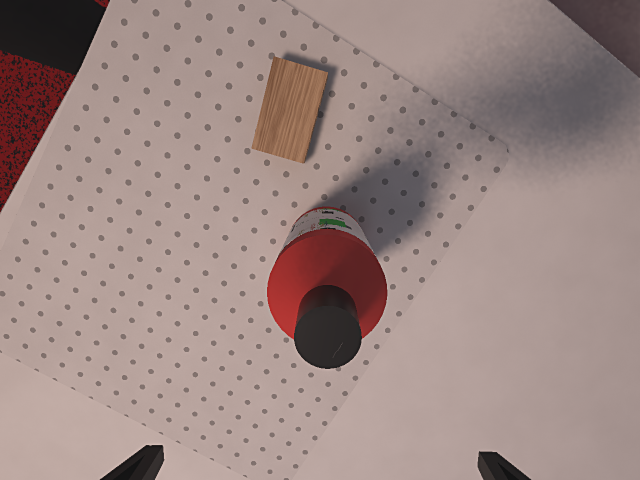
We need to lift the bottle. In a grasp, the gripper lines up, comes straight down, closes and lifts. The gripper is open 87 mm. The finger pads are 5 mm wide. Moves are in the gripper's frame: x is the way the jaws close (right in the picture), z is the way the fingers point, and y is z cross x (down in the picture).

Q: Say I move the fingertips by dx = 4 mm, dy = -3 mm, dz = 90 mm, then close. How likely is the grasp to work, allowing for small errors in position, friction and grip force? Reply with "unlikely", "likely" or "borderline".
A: borderline
